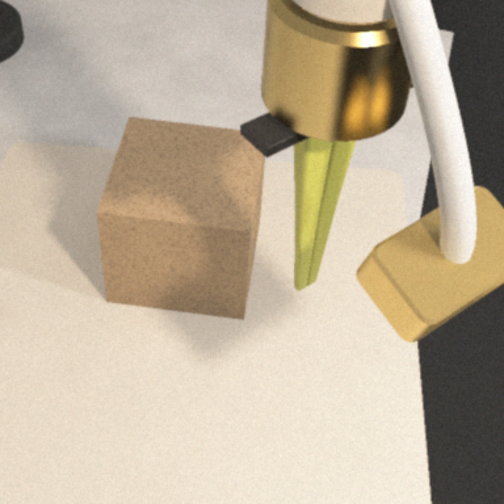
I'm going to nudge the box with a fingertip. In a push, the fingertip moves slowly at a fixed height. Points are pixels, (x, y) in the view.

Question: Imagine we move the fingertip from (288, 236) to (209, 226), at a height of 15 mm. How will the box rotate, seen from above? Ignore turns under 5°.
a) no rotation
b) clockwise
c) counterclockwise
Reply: c
